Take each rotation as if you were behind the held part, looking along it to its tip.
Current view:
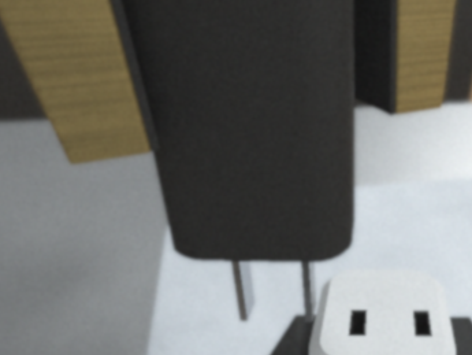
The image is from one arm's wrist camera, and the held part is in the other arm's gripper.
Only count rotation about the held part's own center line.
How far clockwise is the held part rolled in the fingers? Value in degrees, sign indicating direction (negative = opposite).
28
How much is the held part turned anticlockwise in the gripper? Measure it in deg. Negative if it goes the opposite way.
-28
